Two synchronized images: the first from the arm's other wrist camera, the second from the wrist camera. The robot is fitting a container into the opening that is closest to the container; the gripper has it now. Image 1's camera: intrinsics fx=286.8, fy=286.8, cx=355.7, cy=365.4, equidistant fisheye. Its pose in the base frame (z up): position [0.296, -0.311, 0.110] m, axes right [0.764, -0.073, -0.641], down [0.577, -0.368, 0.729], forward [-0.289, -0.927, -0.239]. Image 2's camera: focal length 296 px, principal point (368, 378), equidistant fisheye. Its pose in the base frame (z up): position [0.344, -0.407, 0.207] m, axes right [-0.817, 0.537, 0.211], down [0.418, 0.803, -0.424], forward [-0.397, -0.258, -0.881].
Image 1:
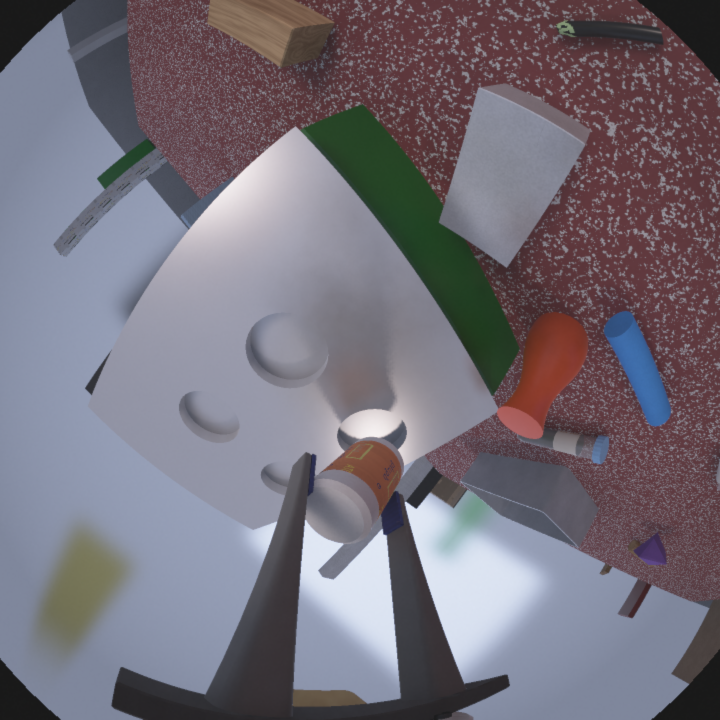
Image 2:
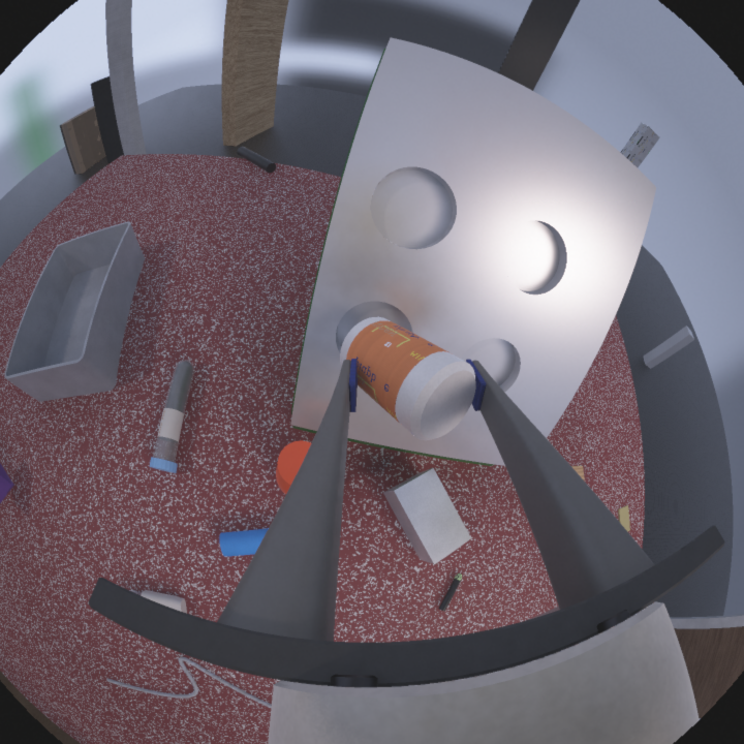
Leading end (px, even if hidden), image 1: (376, 462)
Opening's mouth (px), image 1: (372, 436)
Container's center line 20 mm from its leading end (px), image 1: (360, 482)
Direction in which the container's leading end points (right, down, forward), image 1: [0.39, -0.12, 0.91]
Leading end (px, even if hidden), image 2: (368, 348)
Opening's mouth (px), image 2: (374, 338)
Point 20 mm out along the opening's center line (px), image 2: (374, 357)
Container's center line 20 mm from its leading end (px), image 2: (398, 369)
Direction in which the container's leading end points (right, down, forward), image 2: [-0.54, -0.45, 0.72]
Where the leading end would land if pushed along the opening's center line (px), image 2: (368, 335)
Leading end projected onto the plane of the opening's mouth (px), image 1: (374, 440)
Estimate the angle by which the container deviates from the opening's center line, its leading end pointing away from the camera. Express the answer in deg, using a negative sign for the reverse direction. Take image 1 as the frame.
25.6
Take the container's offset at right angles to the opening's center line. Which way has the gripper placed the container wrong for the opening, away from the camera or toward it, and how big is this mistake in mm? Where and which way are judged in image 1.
Away from the camera, 3 mm.
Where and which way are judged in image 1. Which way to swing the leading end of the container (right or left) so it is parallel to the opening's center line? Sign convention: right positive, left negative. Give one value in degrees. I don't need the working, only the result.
-21.9
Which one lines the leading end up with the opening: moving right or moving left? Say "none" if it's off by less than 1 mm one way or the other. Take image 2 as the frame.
Right
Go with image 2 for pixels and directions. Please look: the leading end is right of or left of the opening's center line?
Left
